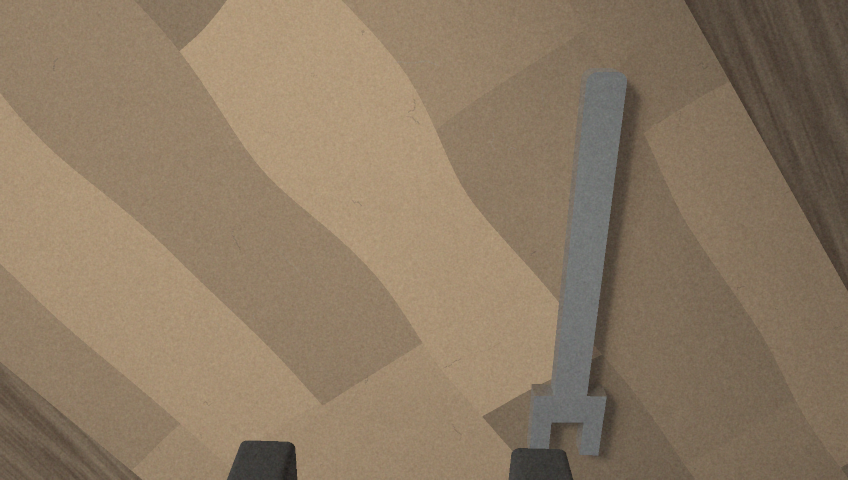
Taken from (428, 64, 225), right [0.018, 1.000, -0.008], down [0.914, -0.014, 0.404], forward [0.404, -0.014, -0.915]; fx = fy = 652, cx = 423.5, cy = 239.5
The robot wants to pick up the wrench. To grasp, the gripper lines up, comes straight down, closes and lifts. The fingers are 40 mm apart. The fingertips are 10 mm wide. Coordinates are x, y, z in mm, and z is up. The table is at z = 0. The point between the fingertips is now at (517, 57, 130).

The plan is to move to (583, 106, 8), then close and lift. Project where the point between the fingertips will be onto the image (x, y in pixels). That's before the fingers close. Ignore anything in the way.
(541, 373)

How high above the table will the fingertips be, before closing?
8 mm

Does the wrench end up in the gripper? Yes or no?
No
